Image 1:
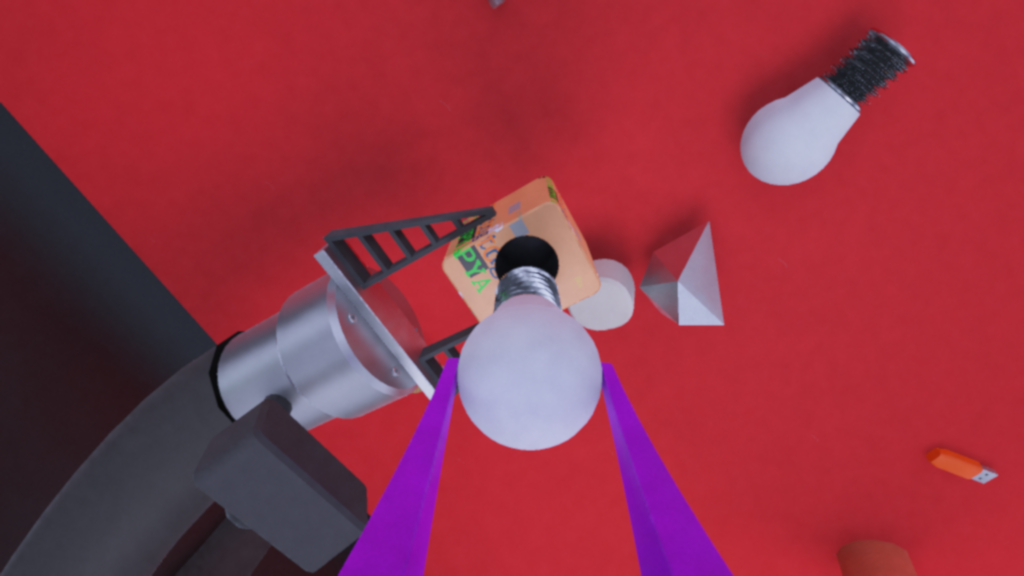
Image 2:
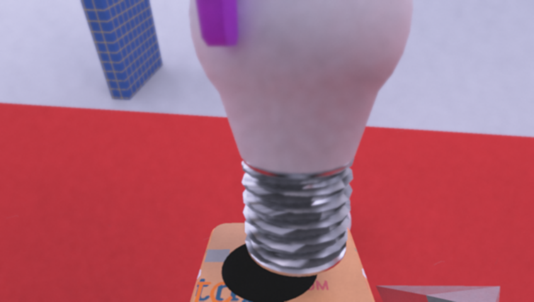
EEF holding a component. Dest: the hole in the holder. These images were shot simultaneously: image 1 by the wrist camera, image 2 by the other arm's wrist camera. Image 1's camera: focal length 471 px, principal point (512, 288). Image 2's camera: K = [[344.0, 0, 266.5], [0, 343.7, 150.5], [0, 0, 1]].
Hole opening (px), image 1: (526, 265)
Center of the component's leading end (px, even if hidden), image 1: (527, 294)
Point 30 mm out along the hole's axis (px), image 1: (527, 298)
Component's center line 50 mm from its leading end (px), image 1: (529, 367)
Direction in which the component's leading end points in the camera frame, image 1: [0.02, -0.43, 0.90]
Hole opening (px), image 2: (269, 266)
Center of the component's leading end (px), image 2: (296, 244)
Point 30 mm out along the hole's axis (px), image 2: (266, 167)
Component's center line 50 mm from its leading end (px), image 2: (297, 39)
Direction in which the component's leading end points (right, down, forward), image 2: [0.02, 0.93, 0.36]
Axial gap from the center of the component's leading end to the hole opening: 10.2 mm
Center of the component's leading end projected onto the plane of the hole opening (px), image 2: (296, 276)
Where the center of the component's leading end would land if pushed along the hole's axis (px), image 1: (526, 283)
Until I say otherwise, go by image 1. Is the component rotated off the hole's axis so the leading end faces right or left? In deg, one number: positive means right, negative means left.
0
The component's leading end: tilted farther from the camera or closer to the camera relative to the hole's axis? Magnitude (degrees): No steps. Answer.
0°
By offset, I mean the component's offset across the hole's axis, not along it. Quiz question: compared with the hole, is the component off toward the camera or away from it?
Away from it
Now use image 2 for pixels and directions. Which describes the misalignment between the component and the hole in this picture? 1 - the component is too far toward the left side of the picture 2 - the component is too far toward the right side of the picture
2
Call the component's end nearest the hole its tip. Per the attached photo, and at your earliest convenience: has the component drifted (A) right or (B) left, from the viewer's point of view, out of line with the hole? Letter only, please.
A
